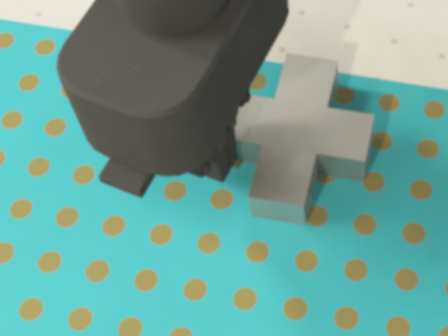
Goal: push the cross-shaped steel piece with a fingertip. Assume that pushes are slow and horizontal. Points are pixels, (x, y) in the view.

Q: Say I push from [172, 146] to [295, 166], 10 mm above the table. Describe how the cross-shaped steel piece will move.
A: It slides, and turns counterclockwise by about 25° (seen from above).
